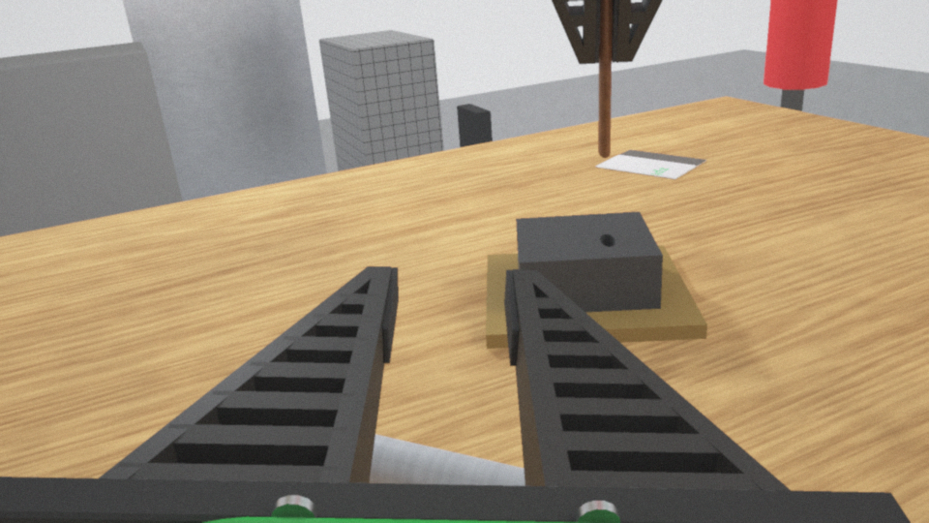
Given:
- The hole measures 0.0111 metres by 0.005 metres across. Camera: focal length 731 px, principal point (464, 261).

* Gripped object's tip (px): (604, 152)
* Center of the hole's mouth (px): (607, 240)
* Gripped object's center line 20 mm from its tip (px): (604, 94)
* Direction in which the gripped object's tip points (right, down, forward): [0.09, 0.85, 0.52]
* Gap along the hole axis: 27 mm
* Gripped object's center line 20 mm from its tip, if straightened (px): (604, 92)
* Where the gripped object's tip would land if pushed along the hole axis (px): (604, 228)
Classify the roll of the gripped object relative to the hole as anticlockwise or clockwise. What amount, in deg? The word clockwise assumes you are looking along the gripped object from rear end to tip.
4.0° clockwise
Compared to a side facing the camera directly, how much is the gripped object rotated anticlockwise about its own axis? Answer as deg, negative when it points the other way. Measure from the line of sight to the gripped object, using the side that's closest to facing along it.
4.0
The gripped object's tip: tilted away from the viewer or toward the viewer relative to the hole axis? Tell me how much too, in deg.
7.4° away
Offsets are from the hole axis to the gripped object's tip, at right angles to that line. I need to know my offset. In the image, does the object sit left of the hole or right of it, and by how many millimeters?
Left of it, 1 mm
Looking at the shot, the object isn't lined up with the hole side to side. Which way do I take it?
Right
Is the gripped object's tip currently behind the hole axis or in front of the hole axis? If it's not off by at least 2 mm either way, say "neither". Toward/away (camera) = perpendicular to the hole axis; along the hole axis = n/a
Behind
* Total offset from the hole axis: 11 mm
